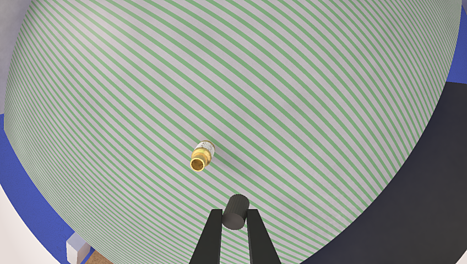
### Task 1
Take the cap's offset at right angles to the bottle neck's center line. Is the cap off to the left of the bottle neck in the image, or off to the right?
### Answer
It's off to the right.
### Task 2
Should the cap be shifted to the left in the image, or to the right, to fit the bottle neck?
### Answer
It should be shifted to the left.
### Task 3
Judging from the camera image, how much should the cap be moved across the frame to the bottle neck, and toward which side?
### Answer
35.4 mm toward the left
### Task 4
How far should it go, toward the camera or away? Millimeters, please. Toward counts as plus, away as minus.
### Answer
+21.1 mm
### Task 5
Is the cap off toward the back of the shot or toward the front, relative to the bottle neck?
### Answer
Toward the back
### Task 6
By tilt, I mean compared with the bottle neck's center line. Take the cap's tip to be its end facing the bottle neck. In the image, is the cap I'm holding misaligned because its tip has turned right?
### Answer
Yes
